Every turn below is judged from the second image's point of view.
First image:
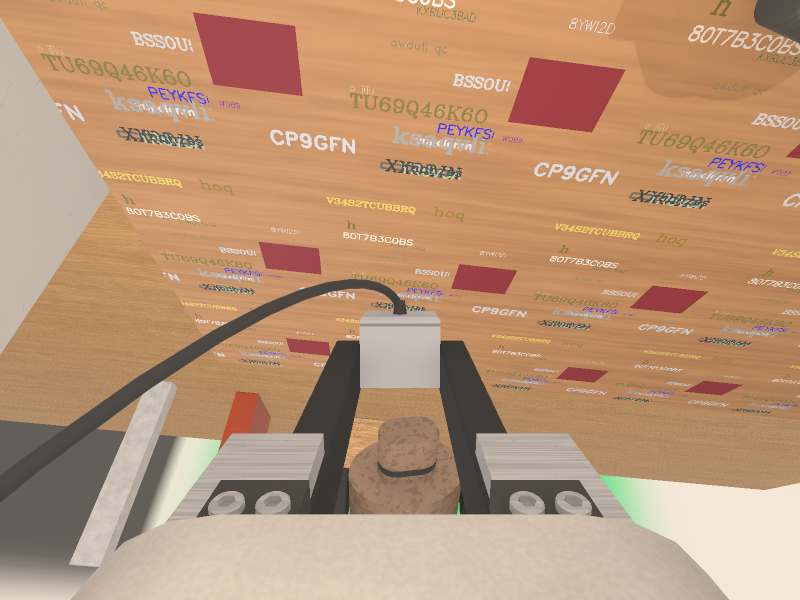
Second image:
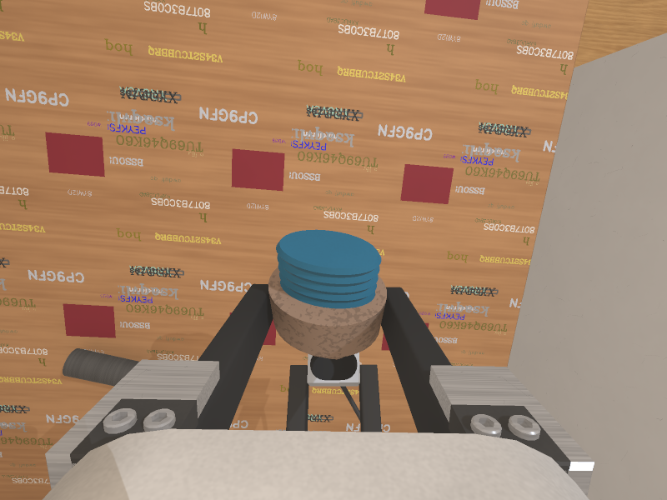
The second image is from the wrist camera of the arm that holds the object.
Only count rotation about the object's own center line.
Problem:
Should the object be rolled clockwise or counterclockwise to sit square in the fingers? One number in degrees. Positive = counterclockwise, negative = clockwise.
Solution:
+10
